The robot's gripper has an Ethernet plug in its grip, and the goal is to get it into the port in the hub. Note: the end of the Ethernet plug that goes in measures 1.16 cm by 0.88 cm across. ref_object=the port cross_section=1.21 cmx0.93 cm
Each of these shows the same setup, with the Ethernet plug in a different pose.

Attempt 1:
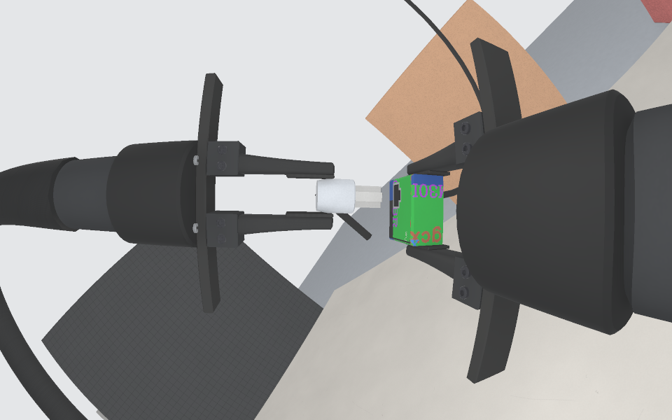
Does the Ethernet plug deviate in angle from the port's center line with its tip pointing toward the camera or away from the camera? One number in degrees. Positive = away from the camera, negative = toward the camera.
-0.5

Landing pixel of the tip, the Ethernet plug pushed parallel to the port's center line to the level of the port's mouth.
[394, 197]

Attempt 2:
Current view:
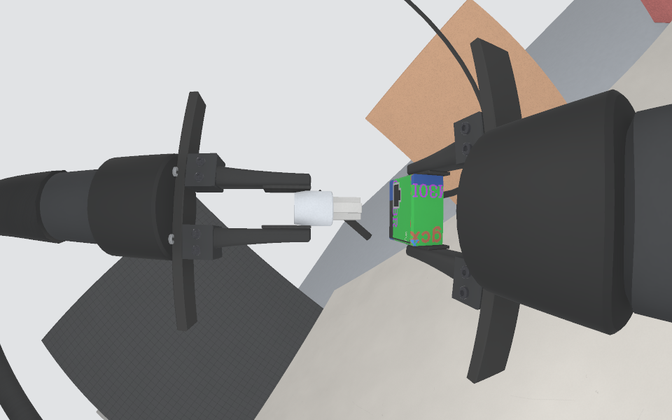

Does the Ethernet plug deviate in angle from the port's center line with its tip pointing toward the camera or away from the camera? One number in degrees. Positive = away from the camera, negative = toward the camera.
0.0

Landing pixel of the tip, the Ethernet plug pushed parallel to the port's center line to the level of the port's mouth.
[395, 209]

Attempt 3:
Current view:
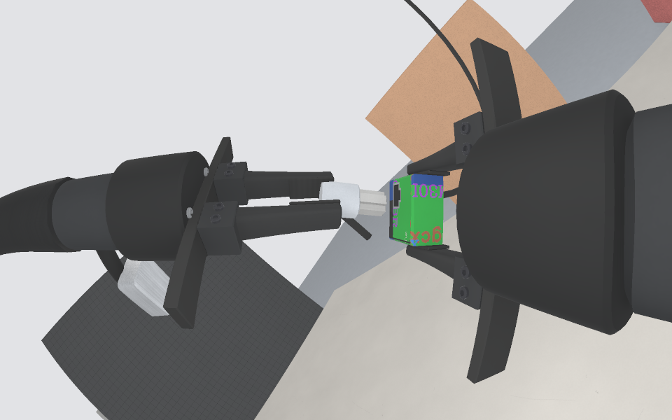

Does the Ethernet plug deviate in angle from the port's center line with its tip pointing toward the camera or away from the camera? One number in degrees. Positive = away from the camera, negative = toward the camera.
0.3

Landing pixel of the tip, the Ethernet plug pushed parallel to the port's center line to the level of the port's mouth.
[396, 204]

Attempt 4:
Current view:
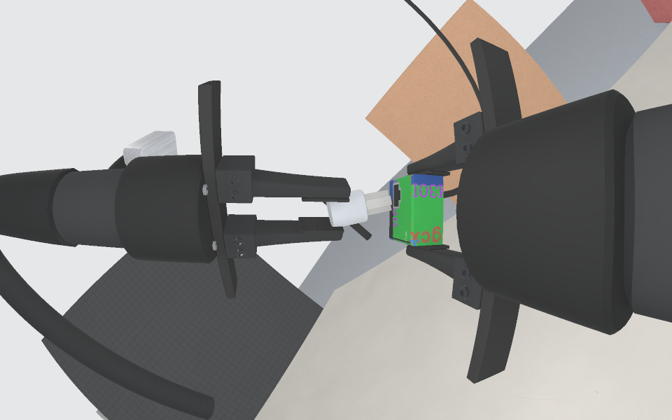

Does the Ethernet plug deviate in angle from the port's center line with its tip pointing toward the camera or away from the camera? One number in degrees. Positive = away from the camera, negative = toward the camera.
0.8

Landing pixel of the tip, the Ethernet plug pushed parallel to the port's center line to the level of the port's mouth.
[392, 200]

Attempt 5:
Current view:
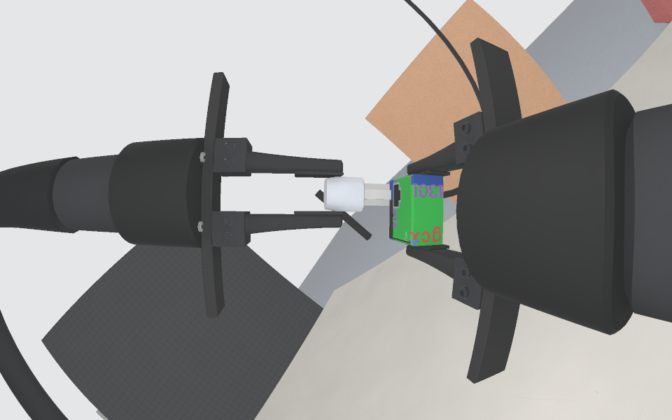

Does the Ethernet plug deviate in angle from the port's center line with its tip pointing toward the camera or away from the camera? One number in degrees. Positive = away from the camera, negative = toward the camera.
0.0

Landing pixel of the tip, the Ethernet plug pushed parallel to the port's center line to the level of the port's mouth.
[396, 195]

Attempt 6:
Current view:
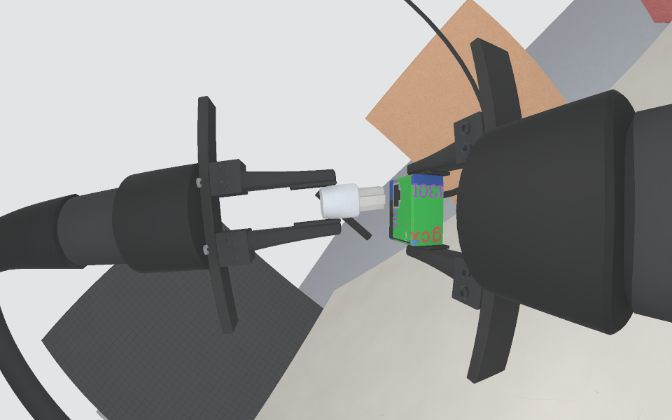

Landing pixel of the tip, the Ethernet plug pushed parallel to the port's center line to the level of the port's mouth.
[393, 197]

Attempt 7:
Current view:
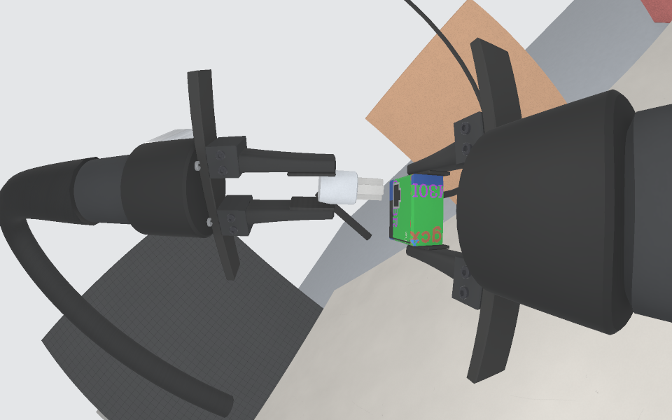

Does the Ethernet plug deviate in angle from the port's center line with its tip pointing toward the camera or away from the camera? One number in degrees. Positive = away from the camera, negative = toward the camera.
-0.1

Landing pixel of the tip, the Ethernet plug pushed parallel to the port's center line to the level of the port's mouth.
[393, 189]

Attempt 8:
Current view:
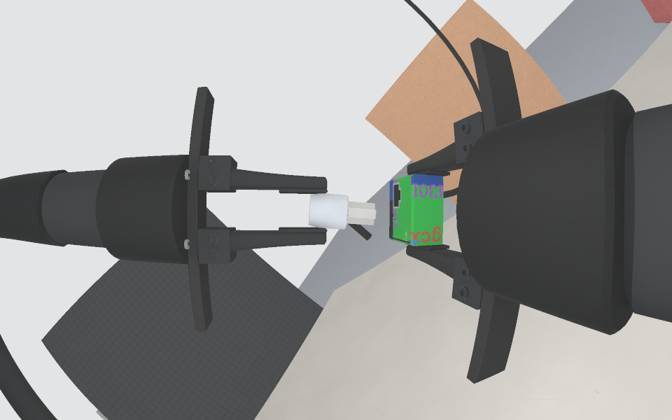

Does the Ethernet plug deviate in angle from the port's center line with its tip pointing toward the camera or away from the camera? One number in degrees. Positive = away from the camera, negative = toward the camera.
-2.9

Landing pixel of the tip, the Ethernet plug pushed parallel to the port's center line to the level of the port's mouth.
[395, 214]
